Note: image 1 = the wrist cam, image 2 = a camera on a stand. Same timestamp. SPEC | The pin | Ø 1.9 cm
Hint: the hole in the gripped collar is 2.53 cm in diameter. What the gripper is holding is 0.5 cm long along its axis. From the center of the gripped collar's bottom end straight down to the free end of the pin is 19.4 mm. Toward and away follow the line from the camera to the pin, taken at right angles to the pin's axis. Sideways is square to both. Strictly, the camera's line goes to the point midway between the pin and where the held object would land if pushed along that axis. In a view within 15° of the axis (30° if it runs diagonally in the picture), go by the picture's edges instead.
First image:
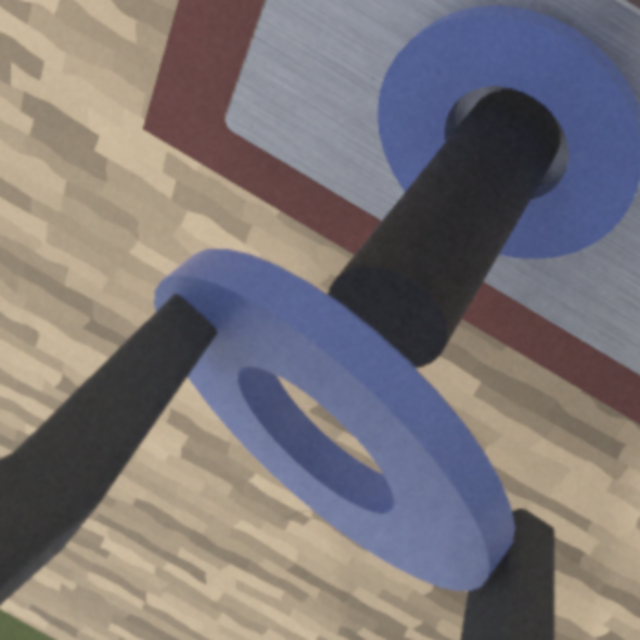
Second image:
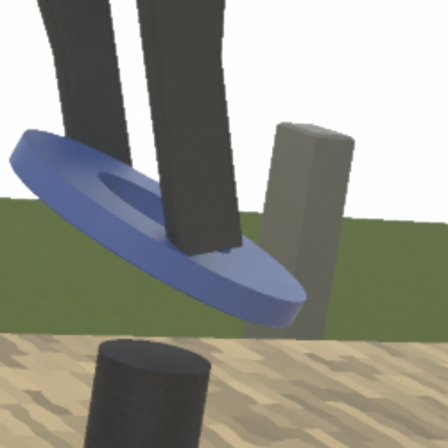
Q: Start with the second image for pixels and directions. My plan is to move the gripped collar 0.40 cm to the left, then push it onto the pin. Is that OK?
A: Not yet. That move goes the wrong way. Swing the gripped collar's back end 21° to the left, pivoting on its leading end. Move the gripped collar 0.40 cm to the right. Then guide it straight on.
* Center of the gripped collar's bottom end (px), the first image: (343, 410)
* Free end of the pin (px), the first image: (386, 319)
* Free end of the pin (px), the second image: (154, 355)
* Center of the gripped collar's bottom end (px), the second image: (148, 238)
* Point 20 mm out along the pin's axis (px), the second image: (172, 238)
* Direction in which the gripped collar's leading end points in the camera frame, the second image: [-0.48, 0.86, 0.13]
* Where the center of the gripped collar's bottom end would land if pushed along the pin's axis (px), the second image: (131, 351)
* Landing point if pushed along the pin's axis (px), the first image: (407, 313)
